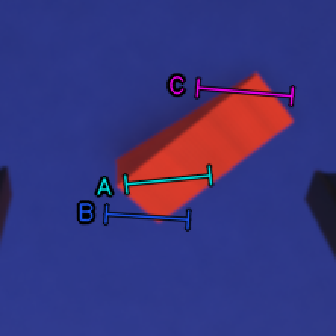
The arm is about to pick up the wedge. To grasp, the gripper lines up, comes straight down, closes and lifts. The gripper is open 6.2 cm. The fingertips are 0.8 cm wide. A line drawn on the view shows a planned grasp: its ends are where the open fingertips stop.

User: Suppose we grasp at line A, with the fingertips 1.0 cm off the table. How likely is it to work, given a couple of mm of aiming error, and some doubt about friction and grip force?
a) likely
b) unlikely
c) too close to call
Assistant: b
